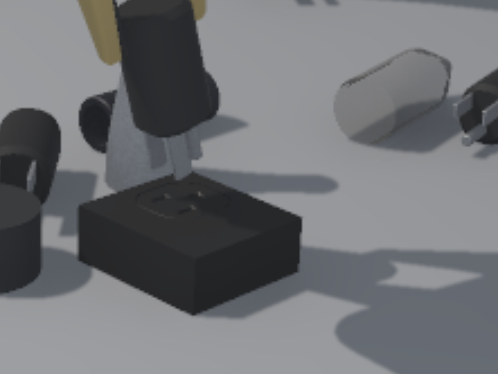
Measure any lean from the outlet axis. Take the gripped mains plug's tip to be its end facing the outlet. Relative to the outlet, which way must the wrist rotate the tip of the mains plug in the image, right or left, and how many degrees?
Left, 12 degrees
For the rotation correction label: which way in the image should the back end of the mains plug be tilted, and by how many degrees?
Right, 12°
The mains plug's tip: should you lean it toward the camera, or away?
toward
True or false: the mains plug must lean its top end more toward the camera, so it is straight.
False
